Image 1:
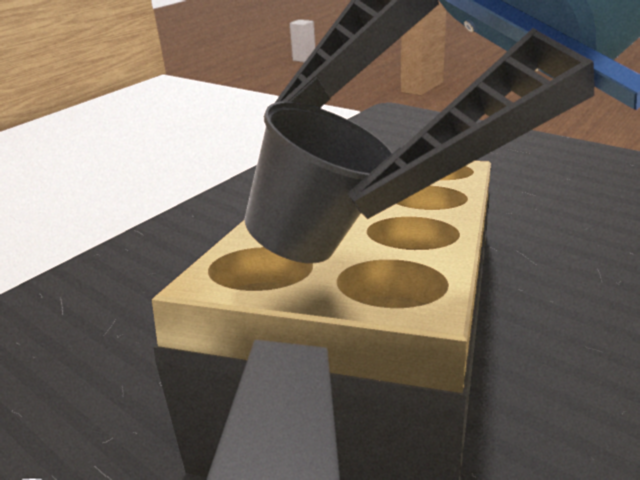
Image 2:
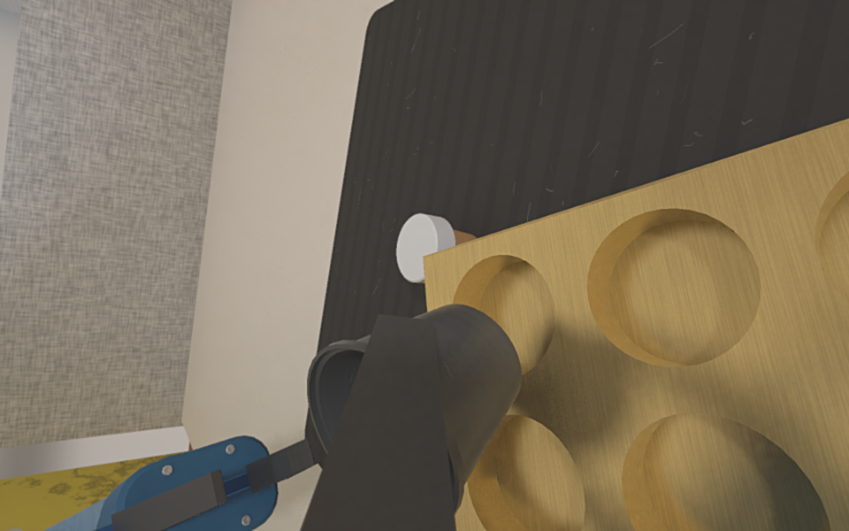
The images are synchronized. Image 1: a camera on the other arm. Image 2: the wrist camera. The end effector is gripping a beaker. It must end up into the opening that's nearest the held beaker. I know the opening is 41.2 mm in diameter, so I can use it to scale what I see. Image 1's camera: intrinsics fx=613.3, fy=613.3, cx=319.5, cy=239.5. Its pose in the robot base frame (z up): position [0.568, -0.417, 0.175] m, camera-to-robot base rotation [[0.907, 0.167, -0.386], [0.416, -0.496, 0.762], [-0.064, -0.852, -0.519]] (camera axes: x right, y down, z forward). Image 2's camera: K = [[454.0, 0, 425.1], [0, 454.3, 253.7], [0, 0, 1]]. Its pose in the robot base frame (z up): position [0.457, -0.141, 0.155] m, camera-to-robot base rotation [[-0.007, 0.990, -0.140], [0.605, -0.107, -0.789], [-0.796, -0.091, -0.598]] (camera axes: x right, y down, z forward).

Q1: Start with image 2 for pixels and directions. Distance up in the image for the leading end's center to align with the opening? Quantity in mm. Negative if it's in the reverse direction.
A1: 13.4
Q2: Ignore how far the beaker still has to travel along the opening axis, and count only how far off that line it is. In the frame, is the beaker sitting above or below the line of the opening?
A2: Below
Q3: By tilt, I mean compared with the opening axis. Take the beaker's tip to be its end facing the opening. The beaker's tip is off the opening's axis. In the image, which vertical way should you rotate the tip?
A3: Down
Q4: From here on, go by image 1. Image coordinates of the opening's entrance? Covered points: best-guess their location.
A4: (260, 267)
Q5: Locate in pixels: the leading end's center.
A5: (289, 233)
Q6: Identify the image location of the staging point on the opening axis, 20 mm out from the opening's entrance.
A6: (258, 219)
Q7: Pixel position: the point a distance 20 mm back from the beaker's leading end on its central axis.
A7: (309, 188)
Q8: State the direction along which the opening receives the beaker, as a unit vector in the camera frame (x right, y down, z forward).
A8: [0.02, 0.93, 0.37]
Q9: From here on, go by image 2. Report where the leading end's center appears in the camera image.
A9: (468, 358)
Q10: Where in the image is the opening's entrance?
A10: (498, 315)
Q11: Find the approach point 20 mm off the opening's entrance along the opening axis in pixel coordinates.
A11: (460, 313)
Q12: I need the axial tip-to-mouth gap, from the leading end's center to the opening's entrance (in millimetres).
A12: 16.2
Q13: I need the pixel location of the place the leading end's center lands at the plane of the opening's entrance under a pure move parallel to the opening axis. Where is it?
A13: (498, 356)
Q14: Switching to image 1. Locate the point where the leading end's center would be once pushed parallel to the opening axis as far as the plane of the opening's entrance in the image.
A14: (291, 272)
